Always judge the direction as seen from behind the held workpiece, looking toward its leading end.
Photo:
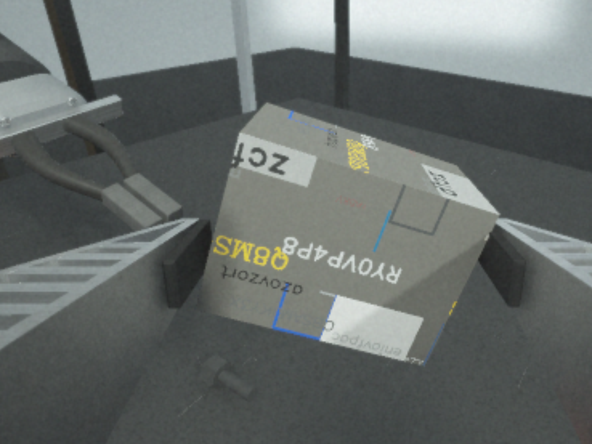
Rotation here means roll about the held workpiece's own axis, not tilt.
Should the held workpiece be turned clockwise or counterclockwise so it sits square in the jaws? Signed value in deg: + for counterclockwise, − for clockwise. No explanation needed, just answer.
18.4

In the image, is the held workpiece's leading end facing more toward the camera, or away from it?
Away

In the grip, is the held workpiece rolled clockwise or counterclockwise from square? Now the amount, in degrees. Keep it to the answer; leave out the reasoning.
18.4 degrees clockwise
